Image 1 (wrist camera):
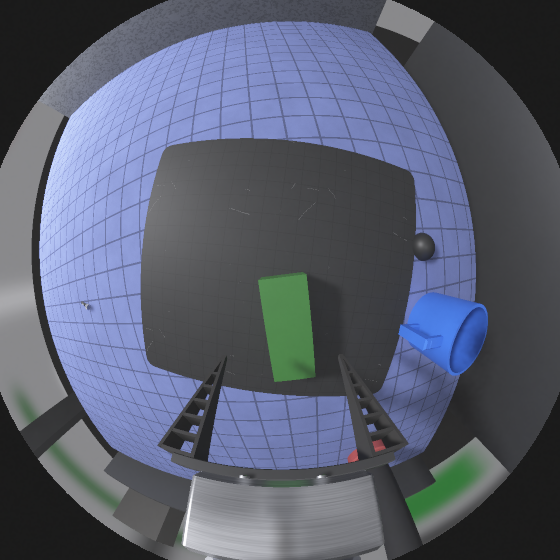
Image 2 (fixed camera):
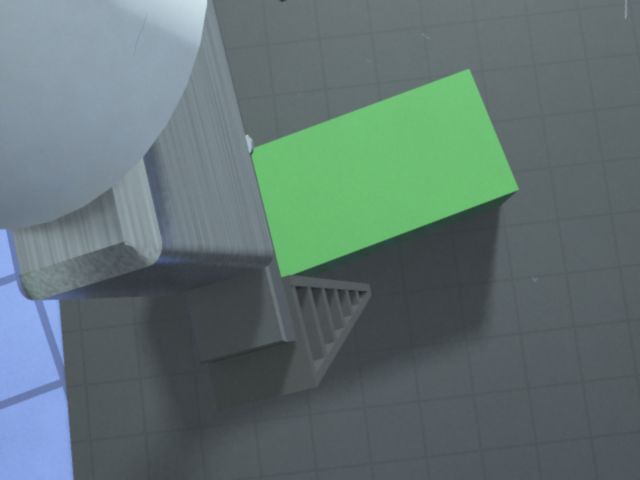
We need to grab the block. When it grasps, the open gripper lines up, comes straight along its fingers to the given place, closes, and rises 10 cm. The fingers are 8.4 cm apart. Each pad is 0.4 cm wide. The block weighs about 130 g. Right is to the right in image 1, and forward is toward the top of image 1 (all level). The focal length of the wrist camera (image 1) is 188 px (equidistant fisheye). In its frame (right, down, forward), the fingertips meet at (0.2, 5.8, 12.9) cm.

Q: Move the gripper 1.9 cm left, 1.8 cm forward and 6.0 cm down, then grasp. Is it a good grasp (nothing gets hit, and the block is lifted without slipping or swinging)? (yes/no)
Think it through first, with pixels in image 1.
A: Open fingertips: (223, 312) and (305, 312)
Their height above the table: 1.1 cm
Way in: a finger hits the block at (307, 327).
Answer: no
